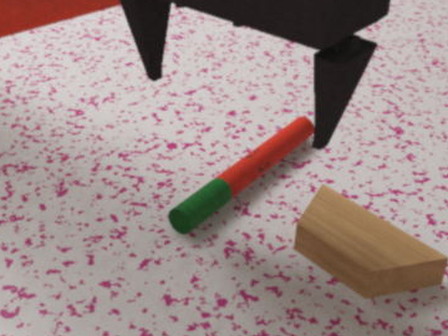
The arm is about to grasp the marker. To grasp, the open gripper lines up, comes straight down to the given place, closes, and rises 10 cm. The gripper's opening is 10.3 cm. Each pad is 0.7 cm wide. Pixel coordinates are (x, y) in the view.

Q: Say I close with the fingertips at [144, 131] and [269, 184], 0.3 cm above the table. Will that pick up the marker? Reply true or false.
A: true
